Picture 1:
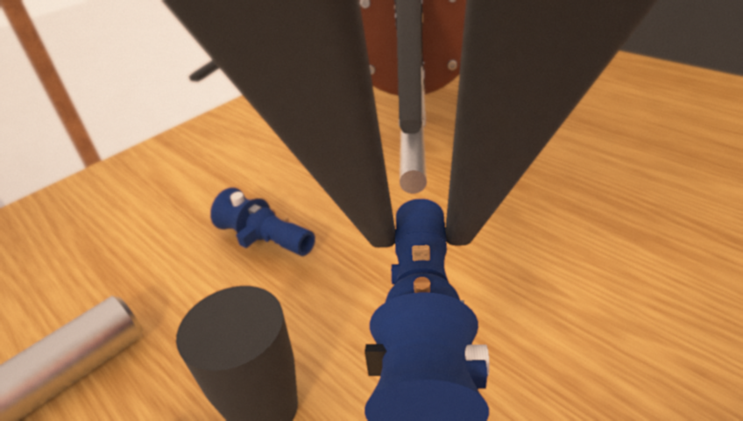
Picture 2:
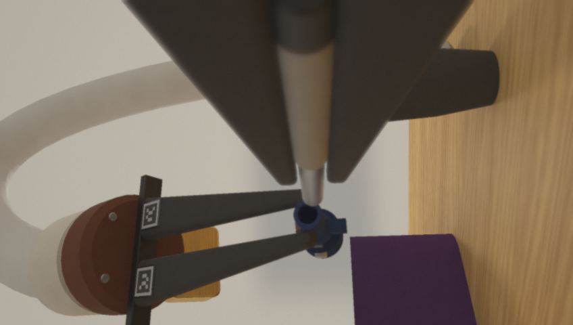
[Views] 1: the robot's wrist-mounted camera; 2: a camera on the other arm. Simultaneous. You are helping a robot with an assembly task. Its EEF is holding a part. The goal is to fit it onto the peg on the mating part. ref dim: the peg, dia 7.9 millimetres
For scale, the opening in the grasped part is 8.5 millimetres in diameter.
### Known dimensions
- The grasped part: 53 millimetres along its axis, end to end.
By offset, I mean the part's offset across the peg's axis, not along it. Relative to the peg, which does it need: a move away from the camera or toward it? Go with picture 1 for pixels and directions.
away
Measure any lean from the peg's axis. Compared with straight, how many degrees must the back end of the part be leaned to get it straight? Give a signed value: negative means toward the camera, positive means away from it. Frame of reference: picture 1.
-7°
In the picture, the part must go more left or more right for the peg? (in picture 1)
More left
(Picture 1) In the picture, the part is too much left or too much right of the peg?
Too much right
